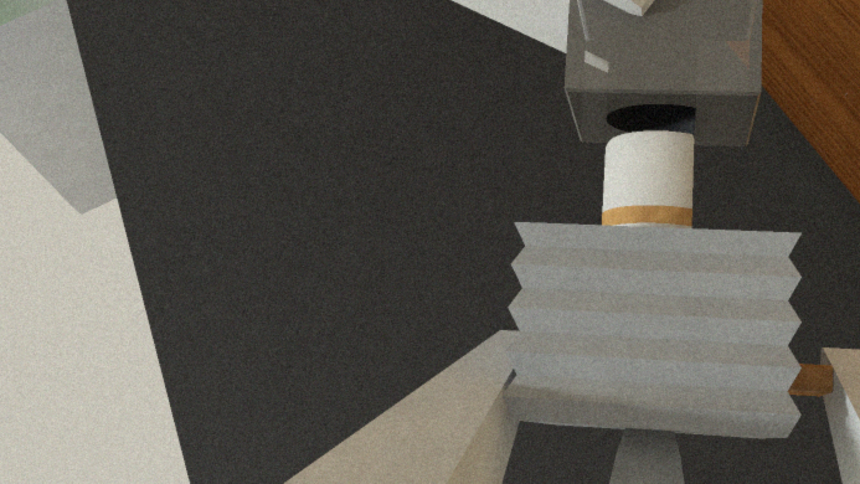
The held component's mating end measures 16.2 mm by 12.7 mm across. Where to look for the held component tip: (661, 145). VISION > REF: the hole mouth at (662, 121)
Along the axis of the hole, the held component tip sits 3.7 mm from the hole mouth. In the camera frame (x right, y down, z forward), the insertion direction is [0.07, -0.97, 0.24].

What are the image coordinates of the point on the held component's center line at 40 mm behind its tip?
(651, 427)
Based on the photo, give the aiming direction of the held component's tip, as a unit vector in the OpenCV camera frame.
[0.07, -0.97, 0.24]
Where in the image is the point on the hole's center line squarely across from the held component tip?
(661, 145)
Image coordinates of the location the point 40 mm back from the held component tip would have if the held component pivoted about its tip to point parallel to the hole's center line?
(651, 427)
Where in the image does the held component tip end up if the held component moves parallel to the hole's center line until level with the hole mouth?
(662, 121)
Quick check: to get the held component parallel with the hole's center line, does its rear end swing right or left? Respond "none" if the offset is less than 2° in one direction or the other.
none
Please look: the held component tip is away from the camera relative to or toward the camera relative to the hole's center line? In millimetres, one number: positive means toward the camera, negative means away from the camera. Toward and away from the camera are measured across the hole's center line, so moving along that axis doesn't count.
0.0
